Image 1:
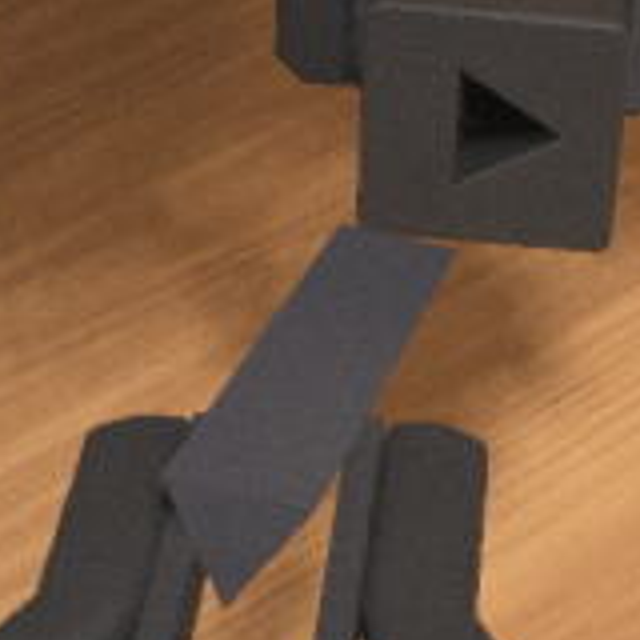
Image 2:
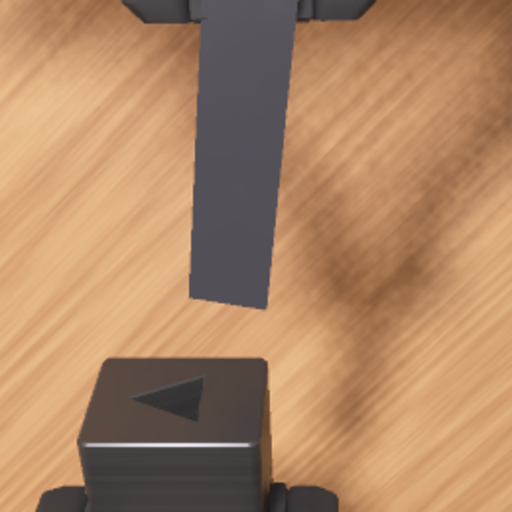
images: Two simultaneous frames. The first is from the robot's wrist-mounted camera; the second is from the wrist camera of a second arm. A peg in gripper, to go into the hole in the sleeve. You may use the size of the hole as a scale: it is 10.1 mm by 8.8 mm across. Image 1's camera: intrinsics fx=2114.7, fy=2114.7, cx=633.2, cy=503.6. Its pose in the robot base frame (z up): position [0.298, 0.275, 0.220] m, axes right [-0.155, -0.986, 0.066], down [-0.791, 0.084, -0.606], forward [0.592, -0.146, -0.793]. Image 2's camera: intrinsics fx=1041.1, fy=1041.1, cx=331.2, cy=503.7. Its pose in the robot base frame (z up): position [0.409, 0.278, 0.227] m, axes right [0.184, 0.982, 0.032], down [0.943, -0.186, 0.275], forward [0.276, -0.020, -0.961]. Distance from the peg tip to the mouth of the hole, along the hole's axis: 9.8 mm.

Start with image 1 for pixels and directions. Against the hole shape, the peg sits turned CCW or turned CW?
CCW

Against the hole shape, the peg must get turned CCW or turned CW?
CW

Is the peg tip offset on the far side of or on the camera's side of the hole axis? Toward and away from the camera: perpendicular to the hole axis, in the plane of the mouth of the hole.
Far side

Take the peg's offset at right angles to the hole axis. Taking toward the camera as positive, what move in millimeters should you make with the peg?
9.3 mm

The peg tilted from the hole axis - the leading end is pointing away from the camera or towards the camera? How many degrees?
Away, 1 deg

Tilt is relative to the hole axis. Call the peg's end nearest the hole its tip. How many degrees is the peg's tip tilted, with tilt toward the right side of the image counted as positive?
8°

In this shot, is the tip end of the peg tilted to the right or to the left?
It's tilted to the right.
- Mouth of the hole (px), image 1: (491, 132)
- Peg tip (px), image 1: (394, 268)
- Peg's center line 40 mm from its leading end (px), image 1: (261, 487)
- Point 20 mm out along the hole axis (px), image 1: (478, 223)
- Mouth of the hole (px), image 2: (177, 397)
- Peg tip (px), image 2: (231, 293)
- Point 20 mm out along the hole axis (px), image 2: (160, 247)
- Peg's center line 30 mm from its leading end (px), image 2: (249, 44)
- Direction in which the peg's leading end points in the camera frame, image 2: [-0.13, 0.75, 0.65]
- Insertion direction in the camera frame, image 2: [0.00, 0.78, 0.63]
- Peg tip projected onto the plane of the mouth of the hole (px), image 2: (235, 361)
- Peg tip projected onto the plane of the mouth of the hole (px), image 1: (405, 222)
